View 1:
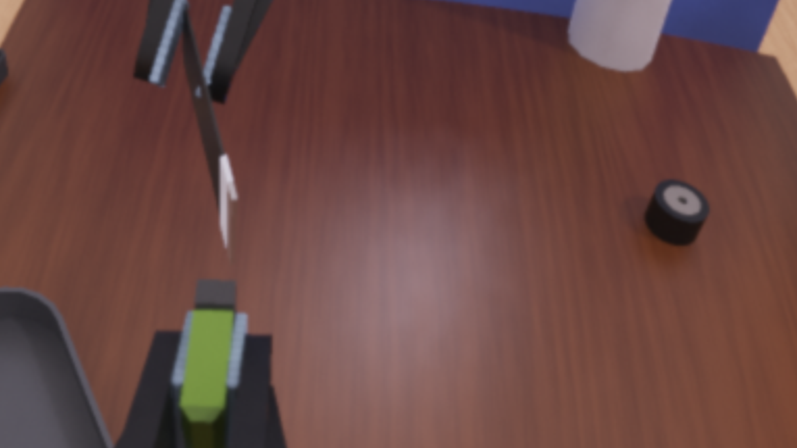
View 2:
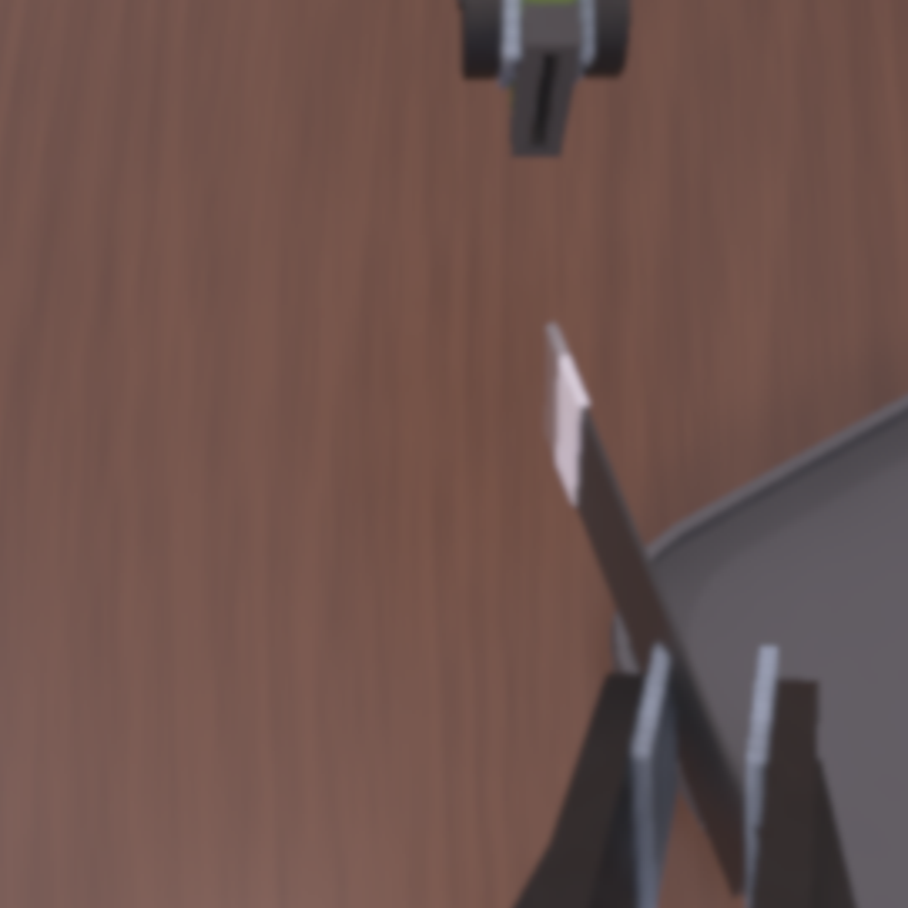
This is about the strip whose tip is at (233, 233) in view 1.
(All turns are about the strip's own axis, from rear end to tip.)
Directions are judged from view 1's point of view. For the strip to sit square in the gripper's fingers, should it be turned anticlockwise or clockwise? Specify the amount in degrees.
10 deg clockwise
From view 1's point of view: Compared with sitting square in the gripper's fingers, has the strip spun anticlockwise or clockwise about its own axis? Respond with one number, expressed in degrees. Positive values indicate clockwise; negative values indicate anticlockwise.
-10
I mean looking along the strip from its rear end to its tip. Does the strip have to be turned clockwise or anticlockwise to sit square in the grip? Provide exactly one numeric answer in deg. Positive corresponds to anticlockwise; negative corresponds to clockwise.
+10
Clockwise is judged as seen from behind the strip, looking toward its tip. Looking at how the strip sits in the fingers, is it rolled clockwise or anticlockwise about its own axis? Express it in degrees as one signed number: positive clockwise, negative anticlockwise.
+10
